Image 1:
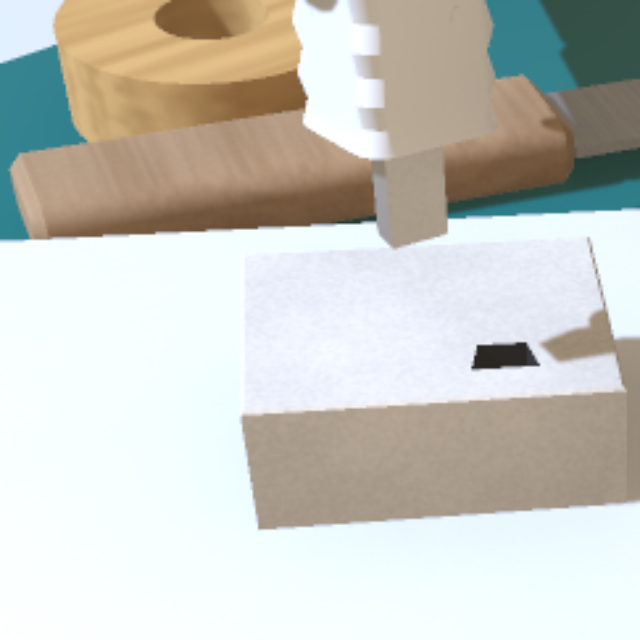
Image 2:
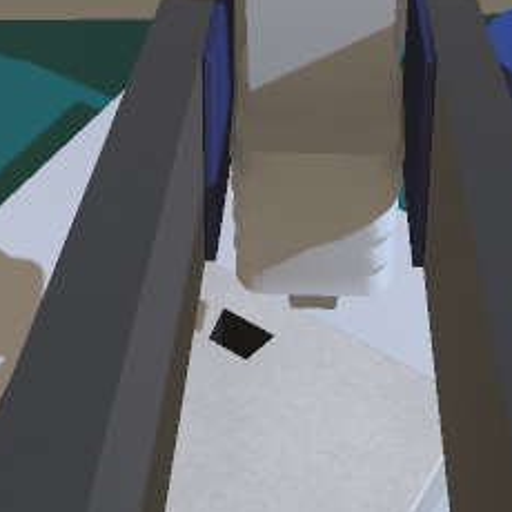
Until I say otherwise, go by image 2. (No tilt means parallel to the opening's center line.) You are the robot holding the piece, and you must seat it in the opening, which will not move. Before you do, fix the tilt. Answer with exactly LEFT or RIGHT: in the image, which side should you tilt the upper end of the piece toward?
RIGHT
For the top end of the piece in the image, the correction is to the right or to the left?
right
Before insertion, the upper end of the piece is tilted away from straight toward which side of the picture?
Left
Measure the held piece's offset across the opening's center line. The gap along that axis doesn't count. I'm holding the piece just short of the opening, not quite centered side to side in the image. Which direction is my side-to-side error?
Rightward.
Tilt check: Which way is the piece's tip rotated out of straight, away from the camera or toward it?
The tip is rotated 6° away from the camera.
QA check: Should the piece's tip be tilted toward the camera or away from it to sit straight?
The tip should be tilted 6° toward the camera.
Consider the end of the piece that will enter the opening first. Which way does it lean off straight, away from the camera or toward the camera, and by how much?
Away from the camera, 6°
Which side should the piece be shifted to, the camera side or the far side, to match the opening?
The far side, 4.6 mm.
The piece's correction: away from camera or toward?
Away from the camera.
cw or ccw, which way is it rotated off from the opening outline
ccw
